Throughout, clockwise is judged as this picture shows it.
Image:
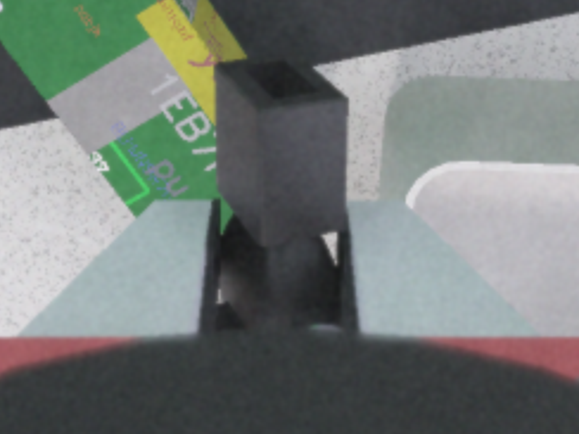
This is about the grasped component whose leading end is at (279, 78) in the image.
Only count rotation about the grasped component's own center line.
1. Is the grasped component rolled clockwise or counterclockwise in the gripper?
Counterclockwise
